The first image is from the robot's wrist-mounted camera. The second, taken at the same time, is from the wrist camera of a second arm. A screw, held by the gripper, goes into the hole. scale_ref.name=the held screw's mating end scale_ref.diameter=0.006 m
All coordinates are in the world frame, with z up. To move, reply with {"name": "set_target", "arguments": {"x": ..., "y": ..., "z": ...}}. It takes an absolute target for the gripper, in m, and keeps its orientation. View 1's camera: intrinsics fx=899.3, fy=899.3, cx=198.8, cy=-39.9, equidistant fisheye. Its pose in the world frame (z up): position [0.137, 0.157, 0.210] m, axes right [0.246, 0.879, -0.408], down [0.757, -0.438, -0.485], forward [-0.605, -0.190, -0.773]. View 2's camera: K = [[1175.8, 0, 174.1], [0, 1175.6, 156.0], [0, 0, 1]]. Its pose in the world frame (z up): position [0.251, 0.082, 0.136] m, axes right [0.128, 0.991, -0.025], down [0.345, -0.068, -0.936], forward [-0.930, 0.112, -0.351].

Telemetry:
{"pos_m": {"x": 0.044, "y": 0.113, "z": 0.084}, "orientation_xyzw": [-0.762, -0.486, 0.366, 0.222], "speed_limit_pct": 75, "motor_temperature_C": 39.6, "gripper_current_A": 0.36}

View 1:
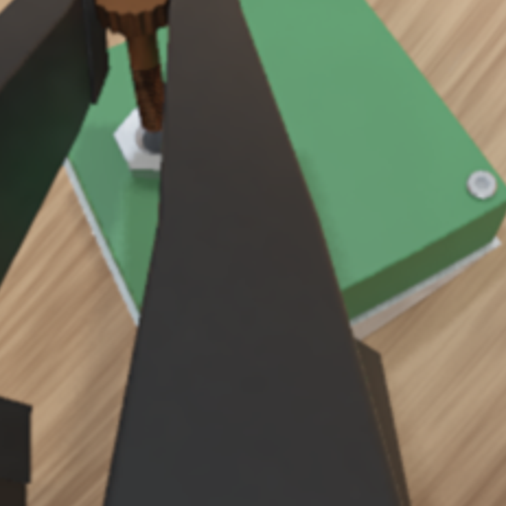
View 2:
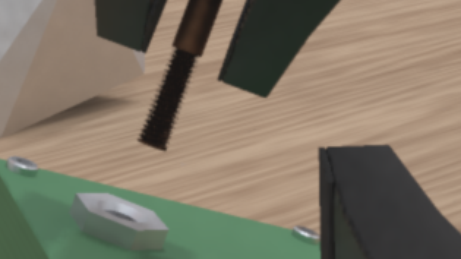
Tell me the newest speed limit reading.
75%
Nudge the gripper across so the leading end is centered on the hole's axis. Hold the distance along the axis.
{"name": "set_target", "arguments": {"x": 0.038, "y": 0.113, "z": 0.083}}
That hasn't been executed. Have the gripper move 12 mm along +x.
{"name": "set_target", "arguments": {"x": 0.056, "y": 0.113, "z": 0.084}}
